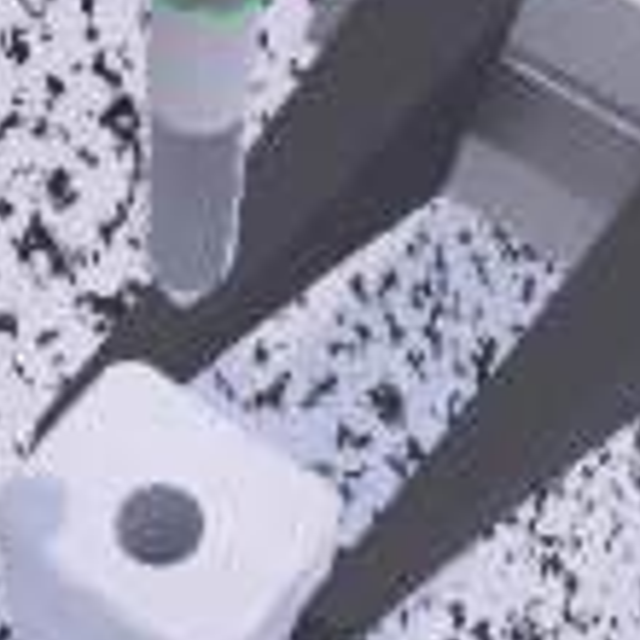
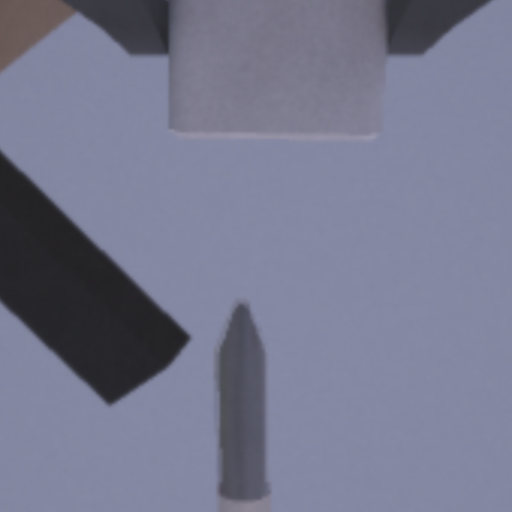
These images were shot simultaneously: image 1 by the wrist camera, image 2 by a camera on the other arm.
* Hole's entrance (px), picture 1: (159, 524)
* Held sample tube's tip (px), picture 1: (183, 296)
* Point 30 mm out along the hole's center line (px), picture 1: (154, 374)
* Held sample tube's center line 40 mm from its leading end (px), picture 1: (205, 8)
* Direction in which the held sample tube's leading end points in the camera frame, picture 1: [-0.06, 0.41, 0.91]
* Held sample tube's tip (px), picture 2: (241, 301)
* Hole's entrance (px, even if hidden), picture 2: (277, 118)
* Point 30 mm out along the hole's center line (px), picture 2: (271, 313)
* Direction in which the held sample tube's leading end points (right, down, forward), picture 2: [0.00, -0.92, -0.39]
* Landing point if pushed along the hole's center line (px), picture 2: (244, 134)
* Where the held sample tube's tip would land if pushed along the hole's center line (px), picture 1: (183, 421)
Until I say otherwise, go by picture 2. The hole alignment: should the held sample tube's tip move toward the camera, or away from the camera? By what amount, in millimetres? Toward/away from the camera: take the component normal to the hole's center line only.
Away, 11 mm
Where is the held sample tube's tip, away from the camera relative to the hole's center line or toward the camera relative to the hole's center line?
Toward
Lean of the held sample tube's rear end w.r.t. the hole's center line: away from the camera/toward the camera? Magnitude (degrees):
Toward, 2°
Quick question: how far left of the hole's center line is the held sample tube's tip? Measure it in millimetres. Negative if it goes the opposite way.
+4
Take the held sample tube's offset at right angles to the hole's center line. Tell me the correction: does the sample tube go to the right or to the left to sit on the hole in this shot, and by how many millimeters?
To the right, 4 millimeters
